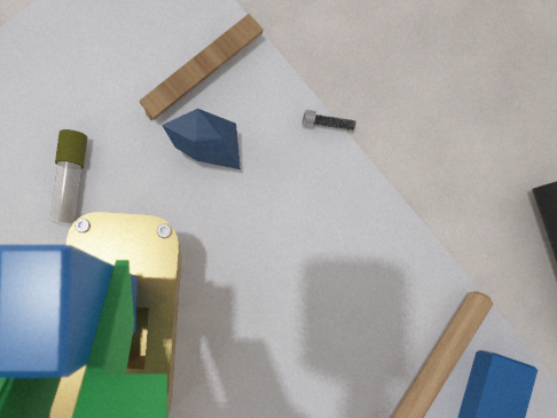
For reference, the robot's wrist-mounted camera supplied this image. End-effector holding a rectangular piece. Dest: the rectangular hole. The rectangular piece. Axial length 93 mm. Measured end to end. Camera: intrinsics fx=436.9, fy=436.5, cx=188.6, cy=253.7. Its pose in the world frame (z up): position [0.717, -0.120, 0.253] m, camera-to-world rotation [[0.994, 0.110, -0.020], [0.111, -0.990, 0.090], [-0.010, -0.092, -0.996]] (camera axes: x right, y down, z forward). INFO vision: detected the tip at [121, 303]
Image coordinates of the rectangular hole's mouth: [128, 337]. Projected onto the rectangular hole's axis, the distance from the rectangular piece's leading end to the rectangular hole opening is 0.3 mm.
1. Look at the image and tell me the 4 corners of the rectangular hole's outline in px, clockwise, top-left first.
[112, 305], [148, 307], [144, 369], [107, 366]
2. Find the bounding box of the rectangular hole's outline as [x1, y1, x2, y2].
[107, 305, 148, 369]
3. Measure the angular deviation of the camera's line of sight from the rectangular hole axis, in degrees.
10.0
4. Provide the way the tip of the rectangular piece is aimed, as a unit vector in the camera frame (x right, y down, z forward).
[-0.01, 0.10, 0.99]
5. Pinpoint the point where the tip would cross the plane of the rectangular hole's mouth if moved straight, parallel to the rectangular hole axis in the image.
[121, 303]
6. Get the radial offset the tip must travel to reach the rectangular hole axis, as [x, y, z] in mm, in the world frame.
[3.9, -11.5, 0.0]
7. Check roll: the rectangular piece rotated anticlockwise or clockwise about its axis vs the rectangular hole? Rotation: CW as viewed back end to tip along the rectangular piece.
anticlockwise
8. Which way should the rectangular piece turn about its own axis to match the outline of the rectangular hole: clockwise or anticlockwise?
clockwise
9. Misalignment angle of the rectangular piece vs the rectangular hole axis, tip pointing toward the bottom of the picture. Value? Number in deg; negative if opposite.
0.6
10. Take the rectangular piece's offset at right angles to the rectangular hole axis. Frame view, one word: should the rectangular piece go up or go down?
down
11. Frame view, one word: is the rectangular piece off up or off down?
up
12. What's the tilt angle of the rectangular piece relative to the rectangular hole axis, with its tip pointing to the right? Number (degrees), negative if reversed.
-1.0
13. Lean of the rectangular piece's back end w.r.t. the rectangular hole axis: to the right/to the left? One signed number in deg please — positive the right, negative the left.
1.0
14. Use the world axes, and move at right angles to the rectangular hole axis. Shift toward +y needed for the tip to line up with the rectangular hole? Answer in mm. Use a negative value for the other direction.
-11
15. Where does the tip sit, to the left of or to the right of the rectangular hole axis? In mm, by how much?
3 mm left
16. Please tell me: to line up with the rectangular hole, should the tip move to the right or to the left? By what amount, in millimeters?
3 mm right
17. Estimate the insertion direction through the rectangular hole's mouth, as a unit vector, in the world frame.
[0.00, 0.00, -1.00]
